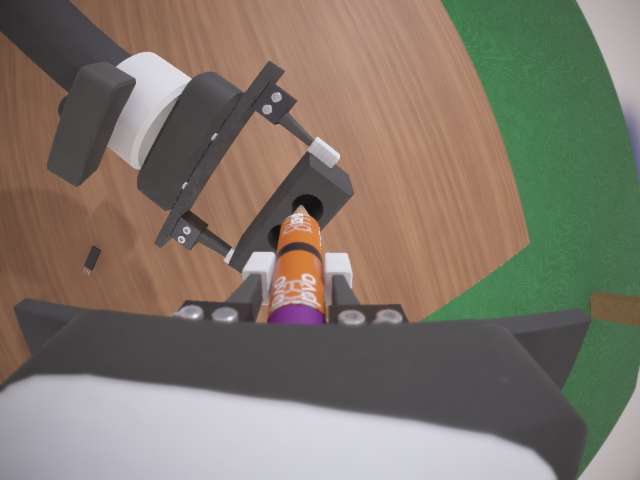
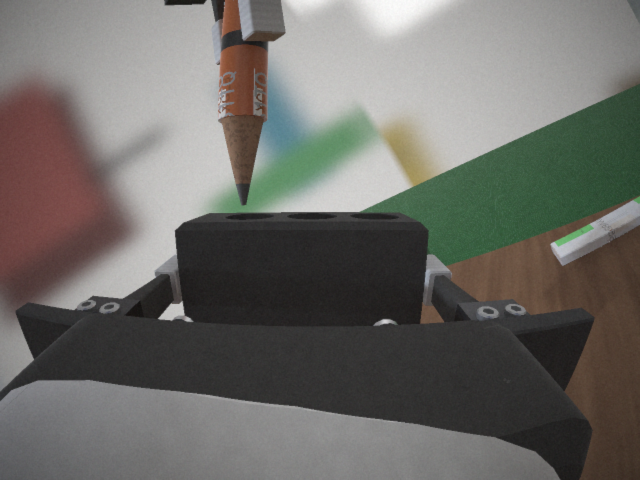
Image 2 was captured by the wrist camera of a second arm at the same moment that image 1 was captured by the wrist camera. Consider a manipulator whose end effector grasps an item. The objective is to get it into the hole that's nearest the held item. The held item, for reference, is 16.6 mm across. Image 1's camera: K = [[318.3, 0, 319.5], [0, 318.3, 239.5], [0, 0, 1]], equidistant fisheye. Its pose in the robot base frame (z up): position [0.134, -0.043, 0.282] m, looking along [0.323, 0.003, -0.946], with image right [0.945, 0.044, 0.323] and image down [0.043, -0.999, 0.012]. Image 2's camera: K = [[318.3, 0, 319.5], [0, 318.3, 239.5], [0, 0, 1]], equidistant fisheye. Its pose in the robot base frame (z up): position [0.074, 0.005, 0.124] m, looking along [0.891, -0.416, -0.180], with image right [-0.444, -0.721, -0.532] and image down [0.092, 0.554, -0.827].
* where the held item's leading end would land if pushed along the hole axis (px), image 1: (301, 203)
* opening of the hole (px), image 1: (307, 209)
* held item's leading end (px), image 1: (301, 206)
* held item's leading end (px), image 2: (243, 205)
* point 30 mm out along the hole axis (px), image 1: (304, 235)
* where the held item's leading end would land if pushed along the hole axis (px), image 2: (244, 218)
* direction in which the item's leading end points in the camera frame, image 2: [0.01, 0.99, 0.16]
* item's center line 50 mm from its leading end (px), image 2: (244, 61)
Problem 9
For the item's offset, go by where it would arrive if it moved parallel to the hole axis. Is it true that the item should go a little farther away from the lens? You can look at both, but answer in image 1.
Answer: Yes
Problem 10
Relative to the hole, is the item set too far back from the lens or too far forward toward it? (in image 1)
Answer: Too far forward toward the lens, 3.2 mm.
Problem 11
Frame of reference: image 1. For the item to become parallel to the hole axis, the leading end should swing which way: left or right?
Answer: right
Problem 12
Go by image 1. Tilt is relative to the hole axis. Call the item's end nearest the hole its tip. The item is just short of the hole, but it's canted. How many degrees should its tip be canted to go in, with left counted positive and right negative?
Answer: -2.2°
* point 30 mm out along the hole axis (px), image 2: (248, 129)
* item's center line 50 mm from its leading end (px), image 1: (299, 258)
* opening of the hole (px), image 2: (250, 216)
